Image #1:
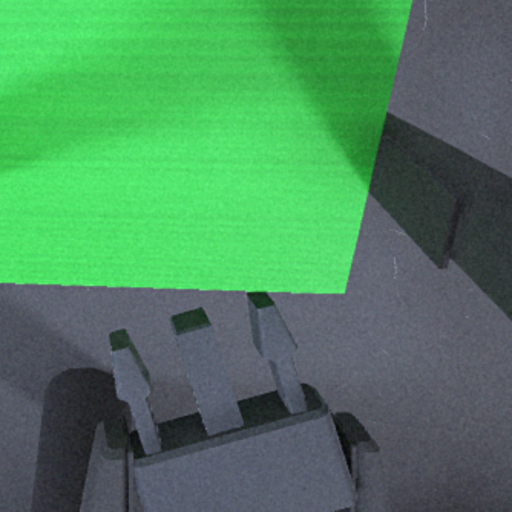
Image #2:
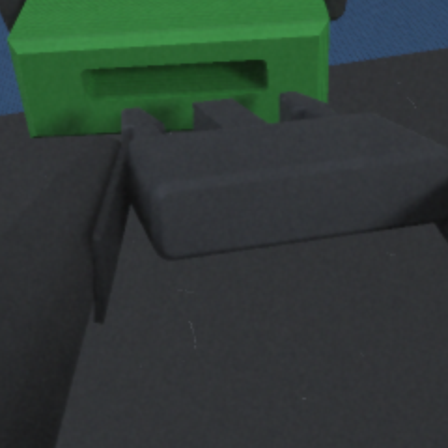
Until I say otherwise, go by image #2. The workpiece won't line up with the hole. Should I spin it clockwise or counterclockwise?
Spin it 5° counterclockwise.
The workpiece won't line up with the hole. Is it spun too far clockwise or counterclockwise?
It's spun 5° too far clockwise.
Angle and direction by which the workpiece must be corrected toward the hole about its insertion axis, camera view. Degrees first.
5° counterclockwise
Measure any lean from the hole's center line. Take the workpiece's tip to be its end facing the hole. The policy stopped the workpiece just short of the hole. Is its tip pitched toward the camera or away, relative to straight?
Its tip is pitched away from the camera.
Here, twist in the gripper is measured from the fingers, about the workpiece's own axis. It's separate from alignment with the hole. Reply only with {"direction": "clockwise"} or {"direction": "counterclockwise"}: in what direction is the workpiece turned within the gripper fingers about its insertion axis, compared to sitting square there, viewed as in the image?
{"direction": "counterclockwise"}
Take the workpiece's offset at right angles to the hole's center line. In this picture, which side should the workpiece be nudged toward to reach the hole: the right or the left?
It should be nudged toward the left.
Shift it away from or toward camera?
Away
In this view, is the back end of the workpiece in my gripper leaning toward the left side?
No
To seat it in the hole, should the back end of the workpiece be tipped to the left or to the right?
left
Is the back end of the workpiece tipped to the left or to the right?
right
